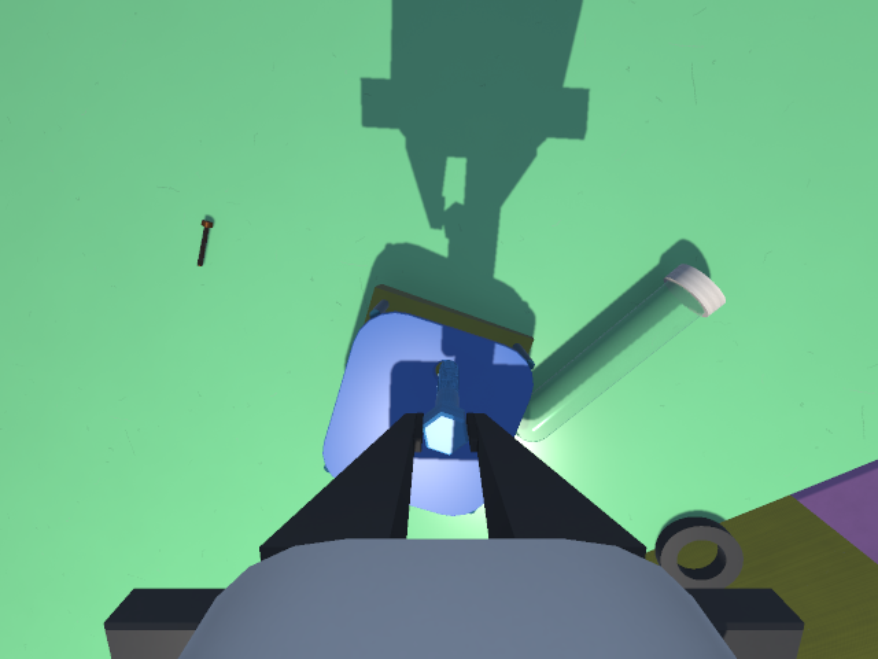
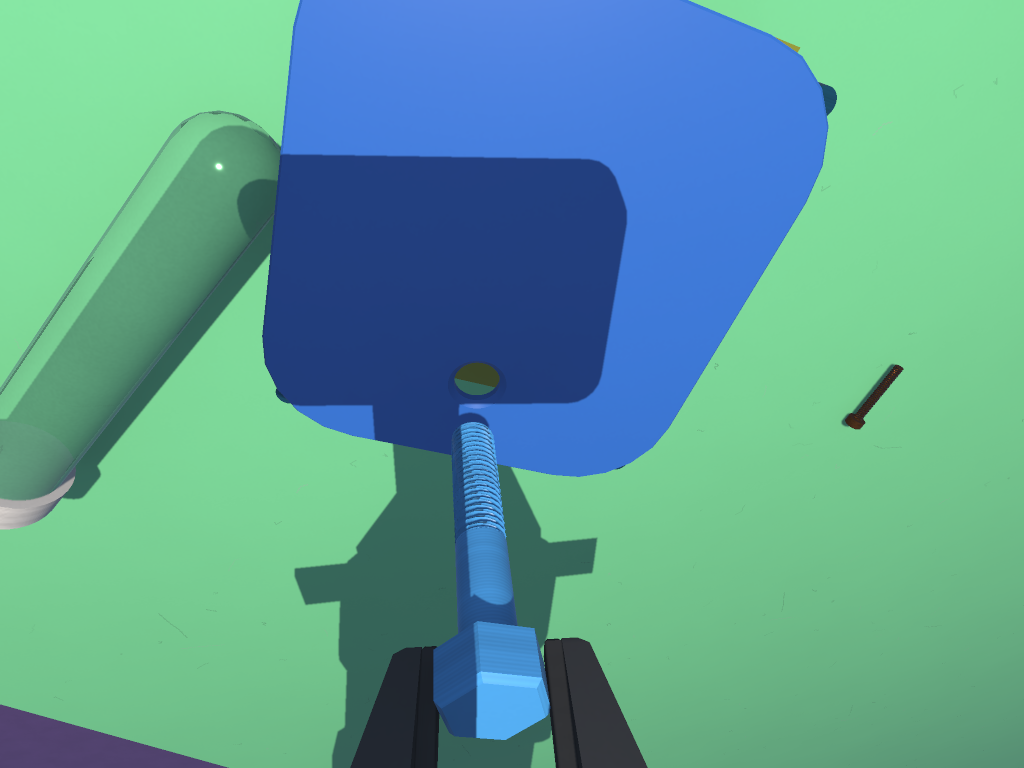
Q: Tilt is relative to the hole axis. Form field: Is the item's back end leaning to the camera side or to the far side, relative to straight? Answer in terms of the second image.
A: The back end leans 3.3° to the camera side.
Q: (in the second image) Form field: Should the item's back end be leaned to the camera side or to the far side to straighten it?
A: The back end should be leaned 3.3° to the far side.
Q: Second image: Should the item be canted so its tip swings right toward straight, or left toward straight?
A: Right
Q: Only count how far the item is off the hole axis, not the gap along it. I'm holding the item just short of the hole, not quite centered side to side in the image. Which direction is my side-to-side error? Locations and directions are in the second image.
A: Leftward.
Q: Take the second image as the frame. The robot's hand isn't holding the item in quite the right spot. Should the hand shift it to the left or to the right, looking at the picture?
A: It should shift it to the right.
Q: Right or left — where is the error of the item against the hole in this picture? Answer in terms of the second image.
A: Left
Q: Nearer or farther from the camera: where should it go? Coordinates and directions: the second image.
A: nearer
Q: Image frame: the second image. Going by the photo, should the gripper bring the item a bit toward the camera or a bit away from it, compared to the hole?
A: A bit toward the camera, 4.9 mm.
